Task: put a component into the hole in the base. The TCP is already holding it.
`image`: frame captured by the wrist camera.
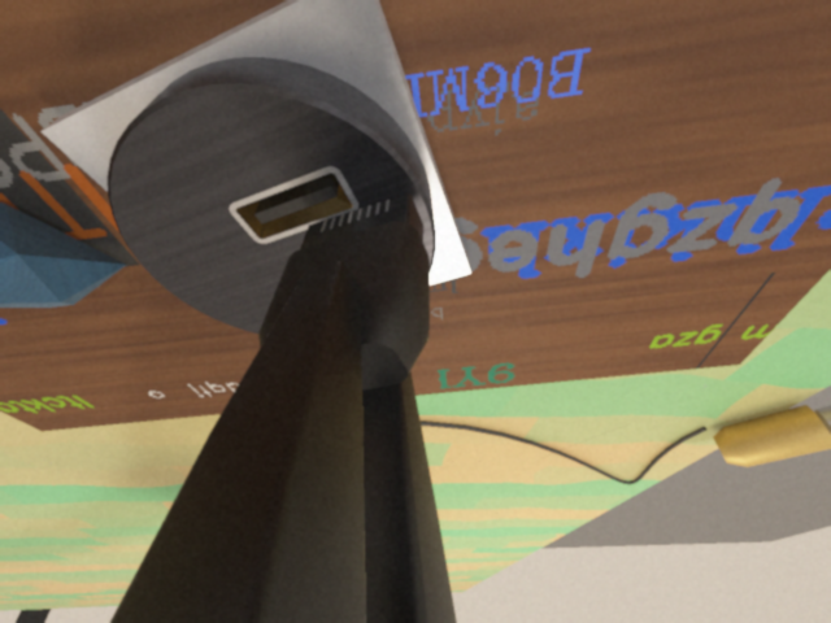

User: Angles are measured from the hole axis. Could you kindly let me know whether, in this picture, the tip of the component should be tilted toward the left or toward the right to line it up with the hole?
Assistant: The tip should be tilted toward the left.
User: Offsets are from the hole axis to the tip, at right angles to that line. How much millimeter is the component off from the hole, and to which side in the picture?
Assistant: 13 mm to the right
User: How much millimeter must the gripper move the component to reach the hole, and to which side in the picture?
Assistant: 13 mm to the left
